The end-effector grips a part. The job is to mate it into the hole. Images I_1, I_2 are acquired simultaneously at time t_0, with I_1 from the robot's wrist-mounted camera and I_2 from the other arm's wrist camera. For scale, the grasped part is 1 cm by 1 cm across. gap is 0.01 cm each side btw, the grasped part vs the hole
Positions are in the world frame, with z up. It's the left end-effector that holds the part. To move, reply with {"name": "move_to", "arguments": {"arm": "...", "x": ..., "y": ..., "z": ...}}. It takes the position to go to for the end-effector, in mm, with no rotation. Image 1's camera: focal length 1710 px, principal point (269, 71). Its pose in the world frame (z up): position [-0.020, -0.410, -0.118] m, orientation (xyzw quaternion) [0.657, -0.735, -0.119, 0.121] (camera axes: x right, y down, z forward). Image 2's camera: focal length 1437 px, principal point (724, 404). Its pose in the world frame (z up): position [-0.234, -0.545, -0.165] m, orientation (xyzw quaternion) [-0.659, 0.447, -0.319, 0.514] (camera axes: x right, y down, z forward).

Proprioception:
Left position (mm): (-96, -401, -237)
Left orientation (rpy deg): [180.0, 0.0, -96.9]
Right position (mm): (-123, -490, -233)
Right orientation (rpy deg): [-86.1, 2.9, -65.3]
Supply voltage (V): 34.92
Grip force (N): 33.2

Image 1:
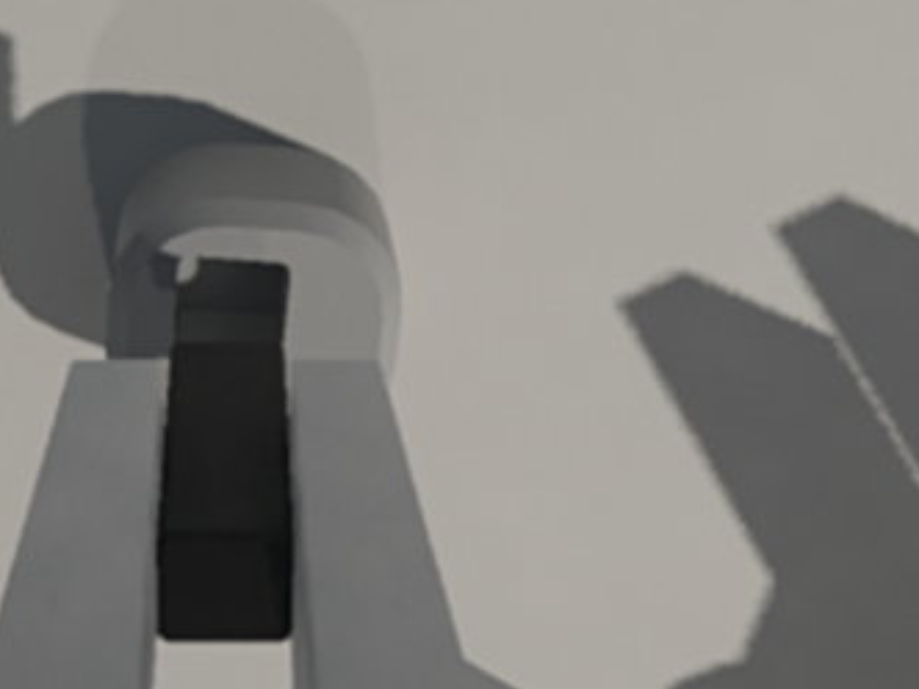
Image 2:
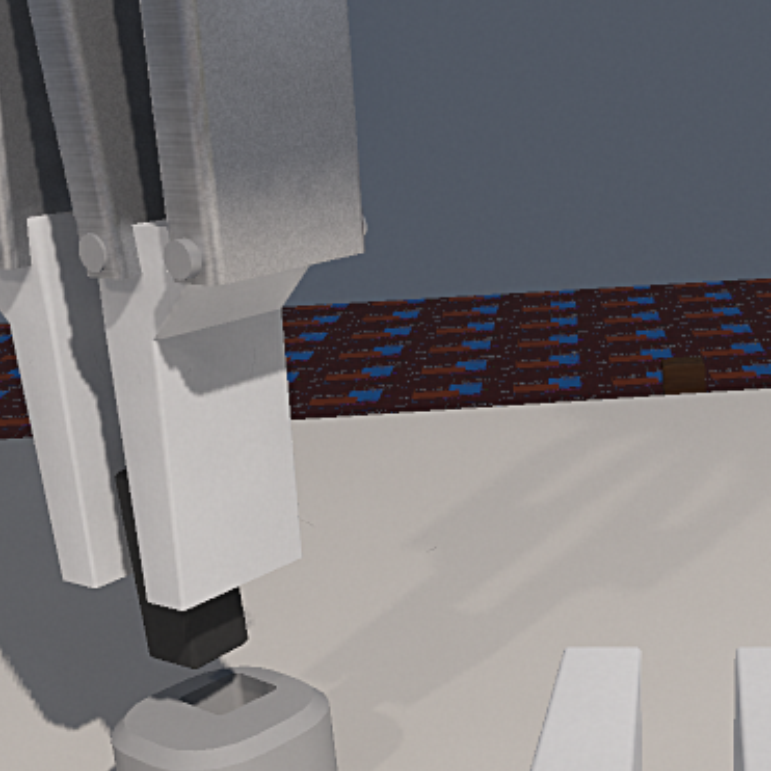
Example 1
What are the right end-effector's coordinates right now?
(-123, -490, -233)
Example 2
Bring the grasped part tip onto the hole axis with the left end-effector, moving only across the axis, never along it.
{"name": "move_to", "arguments": {"arm": "left", "x": -93, "y": -402, "z": -237}}
